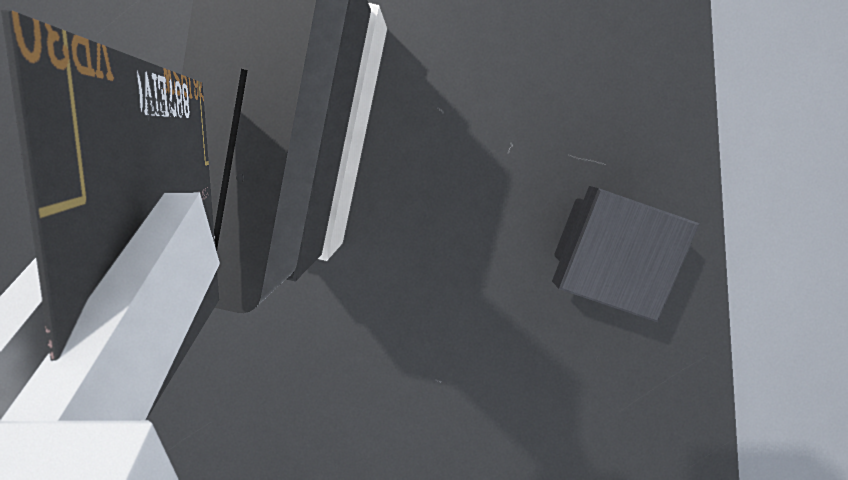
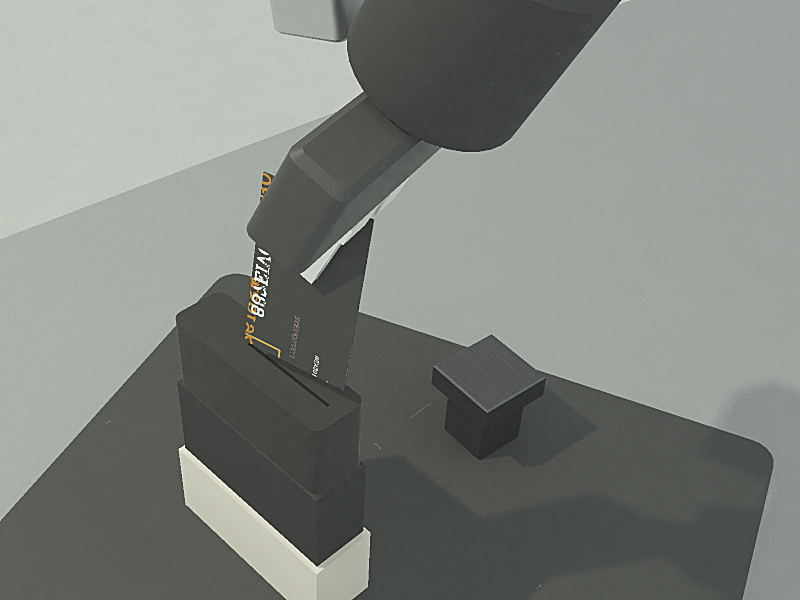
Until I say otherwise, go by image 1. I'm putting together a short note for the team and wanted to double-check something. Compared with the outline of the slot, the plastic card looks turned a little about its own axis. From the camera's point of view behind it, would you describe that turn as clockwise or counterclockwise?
Counterclockwise
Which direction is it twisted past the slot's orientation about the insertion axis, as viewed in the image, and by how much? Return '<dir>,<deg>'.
counterclockwise,13
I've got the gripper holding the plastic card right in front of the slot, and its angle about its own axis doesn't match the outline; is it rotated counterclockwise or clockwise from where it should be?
It's rotated 13° counterclockwise from where it should be.
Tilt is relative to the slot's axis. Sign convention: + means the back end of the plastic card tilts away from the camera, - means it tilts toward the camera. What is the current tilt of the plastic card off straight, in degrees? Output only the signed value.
-10
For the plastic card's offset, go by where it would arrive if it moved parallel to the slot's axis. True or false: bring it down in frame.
False
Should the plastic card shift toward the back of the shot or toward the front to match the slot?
Toward the front
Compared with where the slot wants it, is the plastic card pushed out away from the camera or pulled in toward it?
Pushed out
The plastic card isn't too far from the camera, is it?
Yes, it is.
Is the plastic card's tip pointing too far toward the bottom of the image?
No
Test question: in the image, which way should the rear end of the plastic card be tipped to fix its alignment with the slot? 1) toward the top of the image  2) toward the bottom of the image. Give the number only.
1
